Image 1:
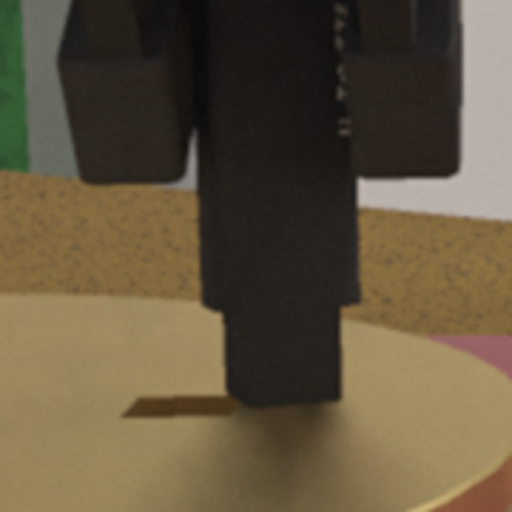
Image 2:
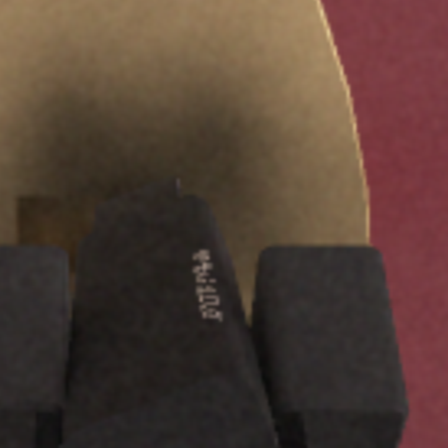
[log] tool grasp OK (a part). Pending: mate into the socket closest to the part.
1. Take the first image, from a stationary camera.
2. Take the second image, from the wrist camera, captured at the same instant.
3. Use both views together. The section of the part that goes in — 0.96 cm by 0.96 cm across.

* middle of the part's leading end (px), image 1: [283, 398]
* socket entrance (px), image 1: [183, 406]
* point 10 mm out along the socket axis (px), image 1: [179, 307]
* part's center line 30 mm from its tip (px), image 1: [274, 99]
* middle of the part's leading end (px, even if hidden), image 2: [151, 227]
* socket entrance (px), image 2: [63, 243]
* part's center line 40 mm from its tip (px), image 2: [165, 389]
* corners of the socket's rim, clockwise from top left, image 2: [13, 195], [112, 195], [112, 289], [14, 289]
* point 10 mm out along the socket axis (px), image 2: [59, 278]
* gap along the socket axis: 0.3 mm
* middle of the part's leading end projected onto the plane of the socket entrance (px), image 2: [151, 226]
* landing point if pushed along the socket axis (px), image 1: [283, 401]
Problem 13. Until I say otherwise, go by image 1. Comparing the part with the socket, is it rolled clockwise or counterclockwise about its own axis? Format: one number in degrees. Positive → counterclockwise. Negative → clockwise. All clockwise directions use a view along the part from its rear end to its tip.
22
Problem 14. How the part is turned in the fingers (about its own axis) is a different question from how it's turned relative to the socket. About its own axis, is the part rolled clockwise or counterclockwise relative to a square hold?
counterclockwise
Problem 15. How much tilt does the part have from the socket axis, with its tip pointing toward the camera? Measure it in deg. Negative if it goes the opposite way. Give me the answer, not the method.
1
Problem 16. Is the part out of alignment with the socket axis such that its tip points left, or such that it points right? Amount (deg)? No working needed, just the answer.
0°
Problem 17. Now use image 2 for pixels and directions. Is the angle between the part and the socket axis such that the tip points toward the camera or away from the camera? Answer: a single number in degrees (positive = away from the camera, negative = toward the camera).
1
